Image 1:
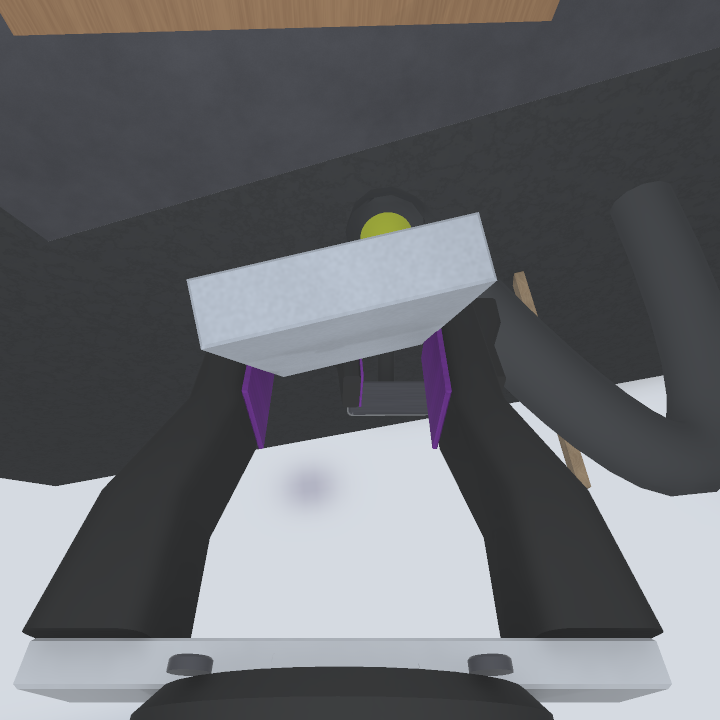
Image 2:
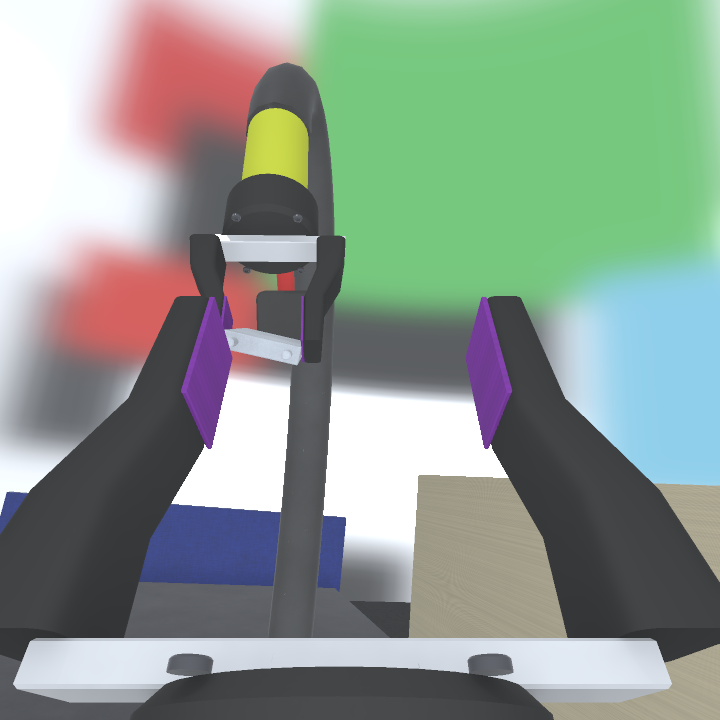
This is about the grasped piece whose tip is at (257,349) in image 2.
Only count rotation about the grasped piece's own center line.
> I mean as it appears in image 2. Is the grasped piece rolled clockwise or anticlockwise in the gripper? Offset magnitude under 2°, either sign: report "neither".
Clockwise

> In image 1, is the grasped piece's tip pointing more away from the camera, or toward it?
Away
